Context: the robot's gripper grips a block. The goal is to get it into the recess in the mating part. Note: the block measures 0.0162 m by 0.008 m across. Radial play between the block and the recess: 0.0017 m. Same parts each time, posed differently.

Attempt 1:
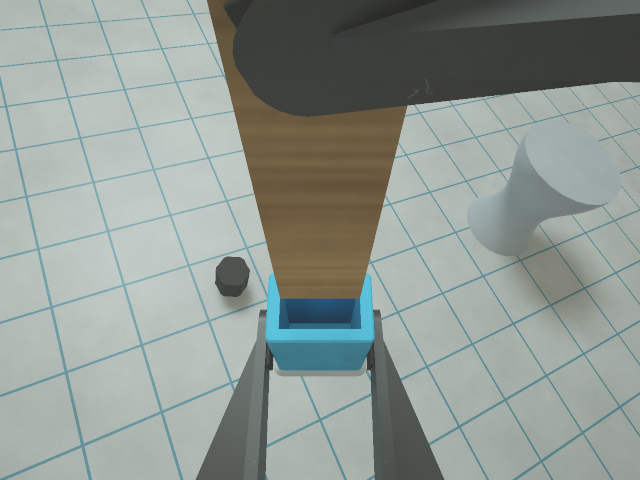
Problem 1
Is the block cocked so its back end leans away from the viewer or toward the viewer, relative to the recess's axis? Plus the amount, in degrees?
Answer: 0°

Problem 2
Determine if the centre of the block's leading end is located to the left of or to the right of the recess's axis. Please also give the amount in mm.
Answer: 0.0 mm

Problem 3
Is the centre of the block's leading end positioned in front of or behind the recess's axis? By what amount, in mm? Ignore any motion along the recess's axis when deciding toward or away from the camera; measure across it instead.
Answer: 0.1 mm in front
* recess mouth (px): [319, 305]
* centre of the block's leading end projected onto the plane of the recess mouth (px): [320, 306]
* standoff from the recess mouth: 16.9 mm

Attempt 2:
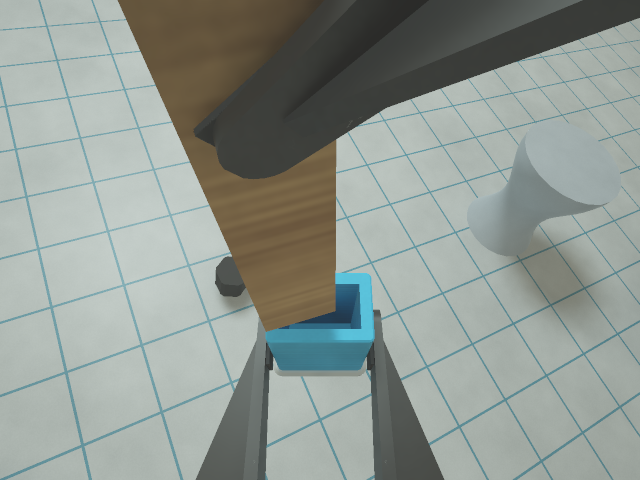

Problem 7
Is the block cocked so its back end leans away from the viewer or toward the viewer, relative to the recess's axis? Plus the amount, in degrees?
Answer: 3° away

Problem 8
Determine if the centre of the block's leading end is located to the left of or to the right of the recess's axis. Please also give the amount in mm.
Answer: 5.5 mm left

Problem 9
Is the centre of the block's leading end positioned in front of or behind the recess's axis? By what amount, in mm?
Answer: 1.3 mm in front
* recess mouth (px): [319, 305]
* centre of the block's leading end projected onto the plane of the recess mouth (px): [297, 313]
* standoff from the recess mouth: 5.5 mm

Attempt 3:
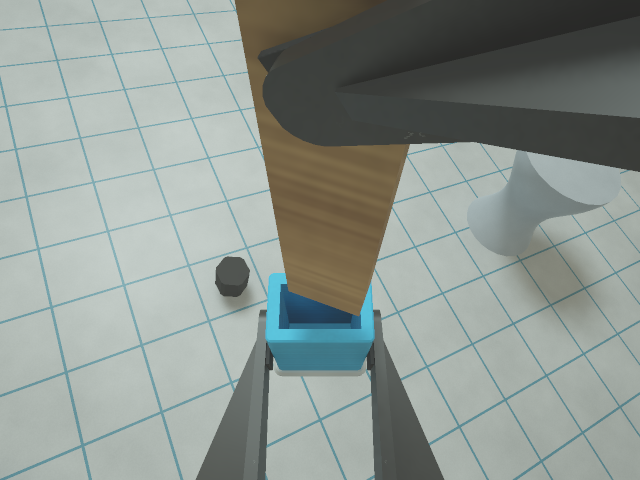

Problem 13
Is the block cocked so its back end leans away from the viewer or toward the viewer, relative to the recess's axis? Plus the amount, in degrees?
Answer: 0°

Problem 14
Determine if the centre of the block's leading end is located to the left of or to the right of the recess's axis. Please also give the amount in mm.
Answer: 2.1 mm right

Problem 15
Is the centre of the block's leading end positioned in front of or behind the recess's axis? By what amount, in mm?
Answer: 0.6 mm behind
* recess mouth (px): [319, 305]
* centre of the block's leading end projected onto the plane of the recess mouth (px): [328, 303]
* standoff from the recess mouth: 11.1 mm

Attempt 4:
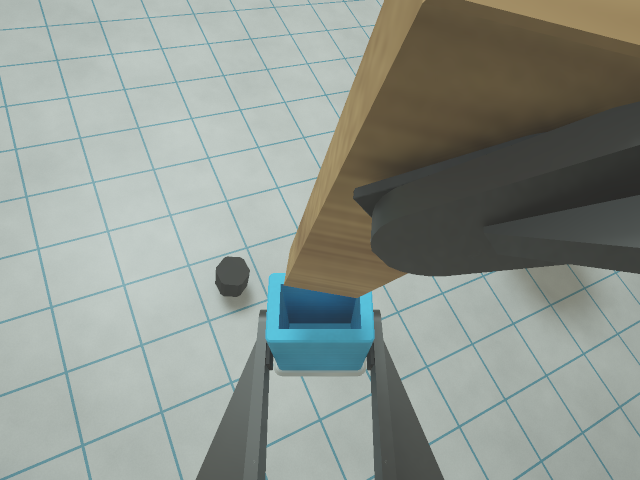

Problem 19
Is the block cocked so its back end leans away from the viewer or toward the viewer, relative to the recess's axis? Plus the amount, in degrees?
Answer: 13° toward

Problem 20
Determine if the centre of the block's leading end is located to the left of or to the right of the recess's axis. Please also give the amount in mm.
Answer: 0.7 mm right

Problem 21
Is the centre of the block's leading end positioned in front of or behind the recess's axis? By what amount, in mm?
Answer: 3.0 mm behind
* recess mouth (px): [319, 305]
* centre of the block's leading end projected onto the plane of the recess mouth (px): [322, 294]
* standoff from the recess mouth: 13.0 mm

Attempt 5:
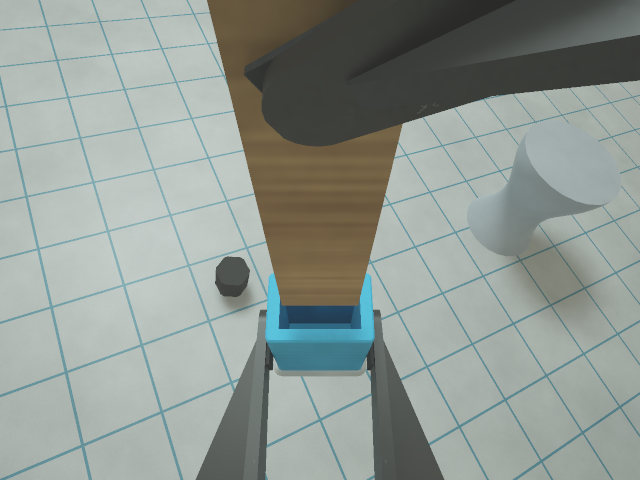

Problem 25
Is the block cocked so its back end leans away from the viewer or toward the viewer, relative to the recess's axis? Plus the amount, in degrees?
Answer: 0°

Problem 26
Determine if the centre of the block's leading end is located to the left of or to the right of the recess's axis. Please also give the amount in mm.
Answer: 0.0 mm

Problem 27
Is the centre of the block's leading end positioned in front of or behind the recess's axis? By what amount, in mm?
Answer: 0.0 mm
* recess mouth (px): [319, 305]
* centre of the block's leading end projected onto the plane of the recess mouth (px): [319, 305]
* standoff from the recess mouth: 12.0 mm
